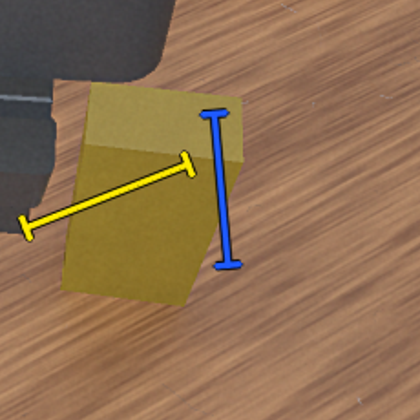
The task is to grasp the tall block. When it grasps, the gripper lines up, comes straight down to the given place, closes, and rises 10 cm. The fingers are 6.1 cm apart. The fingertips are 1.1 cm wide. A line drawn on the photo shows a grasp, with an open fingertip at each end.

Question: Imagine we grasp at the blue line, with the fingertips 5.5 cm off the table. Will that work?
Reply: Yes.
